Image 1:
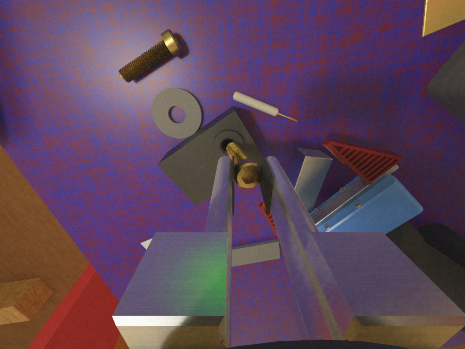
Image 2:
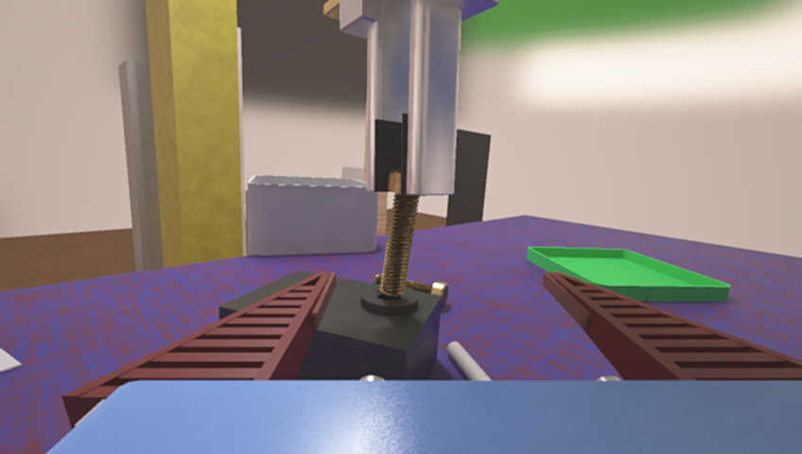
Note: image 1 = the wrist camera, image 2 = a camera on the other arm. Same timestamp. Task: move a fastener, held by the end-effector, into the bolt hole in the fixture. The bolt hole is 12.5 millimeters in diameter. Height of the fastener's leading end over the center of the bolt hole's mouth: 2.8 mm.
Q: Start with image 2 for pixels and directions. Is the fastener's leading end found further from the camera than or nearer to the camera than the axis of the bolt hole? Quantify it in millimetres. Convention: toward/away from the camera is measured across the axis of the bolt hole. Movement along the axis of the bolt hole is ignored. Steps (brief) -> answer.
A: Image 2: leading end at [392, 291], bolt hole at [389, 293]
Image 1: leading end at [232, 148], bolt hole at [228, 146]
Let g be the gap along the axis, d the offset away from image 2's camera, and s the offset to the right in image 2
s ≈ 1.1 mm
In image 2 it looks 1.3 mm out along the axis: 0.93 g + 0.37 d = 1.3
In image 1 it looks 2.2 mm out along the axis: 0.31 g - 0.65 d - 0.7 s = 2.2
Solving: g = 2.7 mm, d = -3.3 mm
=> 3.3 mm nearer
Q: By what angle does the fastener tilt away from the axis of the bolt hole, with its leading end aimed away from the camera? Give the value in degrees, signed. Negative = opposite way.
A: 6
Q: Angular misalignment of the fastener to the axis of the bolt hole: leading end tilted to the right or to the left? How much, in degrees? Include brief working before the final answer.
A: Leading end at [392, 291]
30 mm back along its center line: [401, 232]
If it were straight, that would be at [395, 230]
The difference has a component of 5.5 px to the right
At about 2.16 px/mm, that's 5.5 / 2.16 = 2.5 mm
Its back end leans asin(2.5 / 30) = 5° that way, so its leading end points to the left
=> 5° left
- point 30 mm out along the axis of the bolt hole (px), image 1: [229, 158]
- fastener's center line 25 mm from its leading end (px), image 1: [238, 158]
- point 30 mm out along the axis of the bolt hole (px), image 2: [393, 234]
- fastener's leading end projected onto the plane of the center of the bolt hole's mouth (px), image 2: [392, 296]
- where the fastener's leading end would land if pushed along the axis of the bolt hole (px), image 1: [232, 147]
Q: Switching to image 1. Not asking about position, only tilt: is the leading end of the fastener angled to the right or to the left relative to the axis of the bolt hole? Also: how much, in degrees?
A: 8° left
